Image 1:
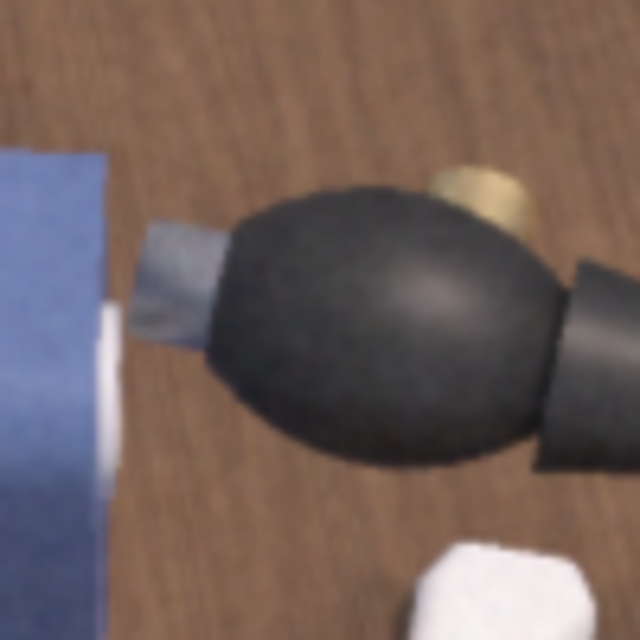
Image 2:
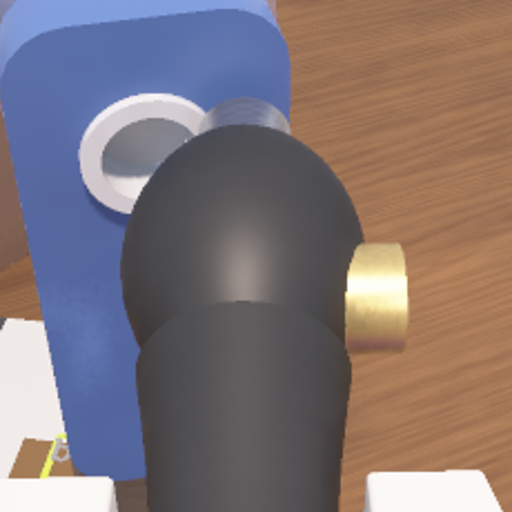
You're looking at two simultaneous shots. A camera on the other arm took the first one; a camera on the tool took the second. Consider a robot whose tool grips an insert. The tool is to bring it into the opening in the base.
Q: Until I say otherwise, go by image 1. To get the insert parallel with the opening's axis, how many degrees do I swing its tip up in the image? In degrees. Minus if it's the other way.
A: -10
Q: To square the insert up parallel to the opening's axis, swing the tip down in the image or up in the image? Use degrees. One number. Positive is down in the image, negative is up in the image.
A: 10
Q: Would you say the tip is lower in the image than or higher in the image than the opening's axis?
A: Higher
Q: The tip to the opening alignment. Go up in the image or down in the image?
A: Down
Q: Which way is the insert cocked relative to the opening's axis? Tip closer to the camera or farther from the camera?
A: Farther
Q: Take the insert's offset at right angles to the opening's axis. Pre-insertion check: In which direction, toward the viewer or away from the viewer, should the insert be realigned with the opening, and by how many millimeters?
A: Toward the viewer, 3 mm
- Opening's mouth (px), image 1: (117, 400)
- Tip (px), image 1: (142, 277)
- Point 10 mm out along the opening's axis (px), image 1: (237, 403)
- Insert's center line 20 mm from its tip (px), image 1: (375, 326)
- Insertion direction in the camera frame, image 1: [-1.00, -0.03, 0.01]
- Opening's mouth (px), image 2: (151, 160)
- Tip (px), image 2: (244, 133)
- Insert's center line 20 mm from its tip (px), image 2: (244, 256)
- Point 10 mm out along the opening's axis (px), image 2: (165, 215)
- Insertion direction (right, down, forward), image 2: [-0.23, -0.61, 0.76]
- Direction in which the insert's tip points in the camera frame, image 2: [-0.02, -0.64, 0.77]
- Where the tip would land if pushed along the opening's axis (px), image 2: (241, 124)
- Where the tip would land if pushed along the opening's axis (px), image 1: (121, 276)
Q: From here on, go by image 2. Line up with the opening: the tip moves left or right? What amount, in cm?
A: 1.1 cm left
